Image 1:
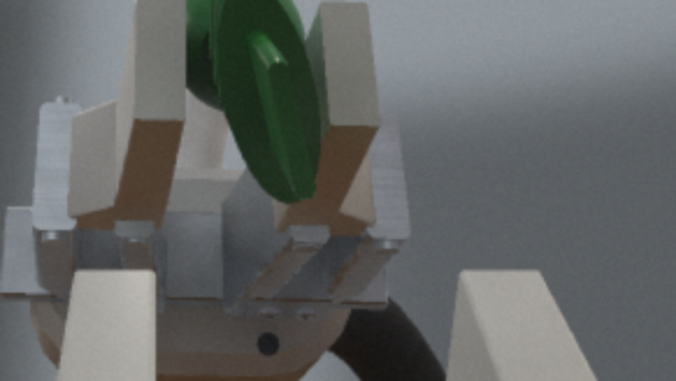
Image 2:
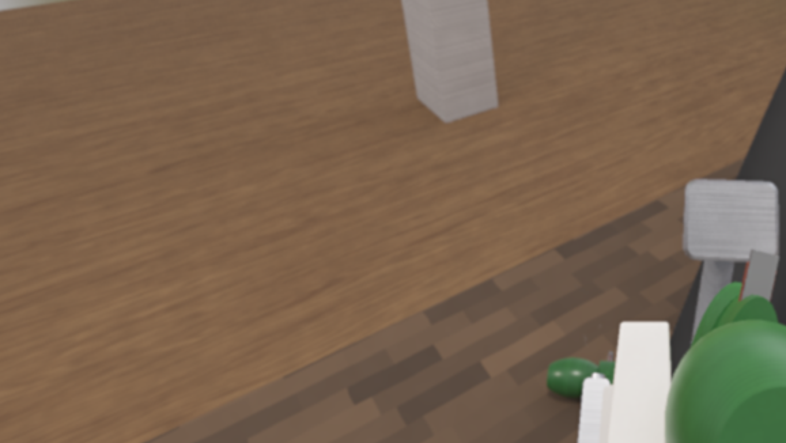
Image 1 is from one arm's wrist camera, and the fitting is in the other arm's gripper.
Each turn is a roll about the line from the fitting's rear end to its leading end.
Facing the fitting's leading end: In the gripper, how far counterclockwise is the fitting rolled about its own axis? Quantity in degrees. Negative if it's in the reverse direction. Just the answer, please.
+15

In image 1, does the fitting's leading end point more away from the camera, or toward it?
toward
